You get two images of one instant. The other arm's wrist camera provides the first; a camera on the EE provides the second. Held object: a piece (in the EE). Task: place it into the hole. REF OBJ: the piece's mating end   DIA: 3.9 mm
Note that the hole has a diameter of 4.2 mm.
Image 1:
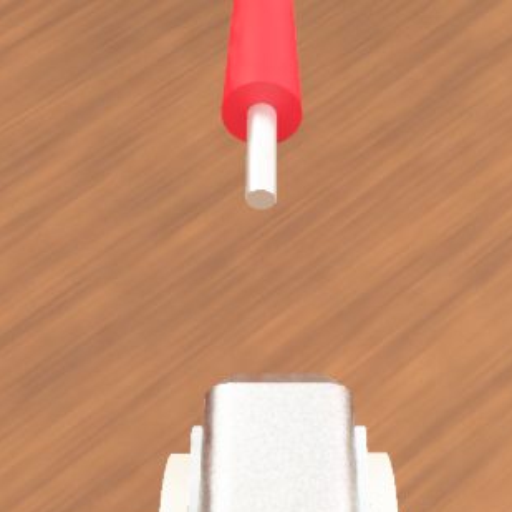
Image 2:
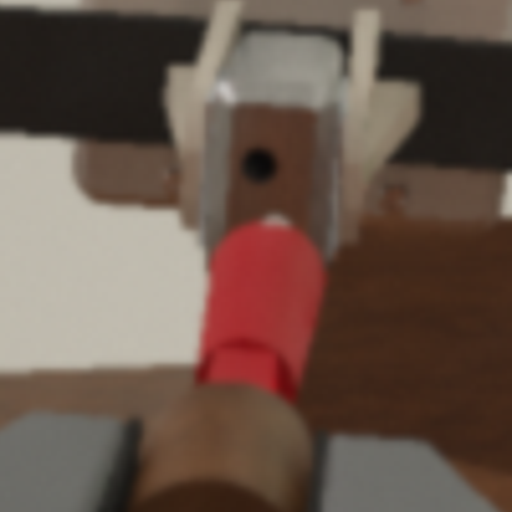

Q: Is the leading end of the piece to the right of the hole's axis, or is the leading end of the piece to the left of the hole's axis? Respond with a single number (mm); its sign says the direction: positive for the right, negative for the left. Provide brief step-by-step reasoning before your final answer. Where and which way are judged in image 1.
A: Tip at (260, 199), hole at (290, 408)
Gap along the axis ≈ 29.9 mm
Pushed straight in, it lands at (258, 408)
Its miss has a component of 32.7 px to the left
Scale that way ≈ 9.1 px/mm
Offset = 32.7 / 9.1 = 3.6 mm
Final answer: -3.6
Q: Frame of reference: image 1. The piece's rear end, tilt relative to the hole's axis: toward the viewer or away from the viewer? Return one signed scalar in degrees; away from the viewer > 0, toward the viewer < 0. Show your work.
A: Tip at (260, 199)
30 mm back along its center line: (262, 40)
If it were straight, that would be at (262, 40)
The difference has a component of 0.0 px toward the viewer
At about 5.98 px/mm, that's 0.0 / 5.98 = 0.0 mm
Its rear end leans asin(0.0 / 30) = 0° that way
Final answer: 0
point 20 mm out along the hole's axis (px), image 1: (289, 262)
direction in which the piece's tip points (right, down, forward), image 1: [0.01, 0.88, -0.47]
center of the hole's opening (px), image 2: (259, 165)
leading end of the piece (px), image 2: (275, 235)
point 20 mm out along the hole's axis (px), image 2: (247, 208)
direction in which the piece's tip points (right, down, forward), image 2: [-0.03, -0.29, 0.96]
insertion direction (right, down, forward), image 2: [-0.03, -0.29, 0.96]
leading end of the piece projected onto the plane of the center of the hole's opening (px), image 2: (289, 168)
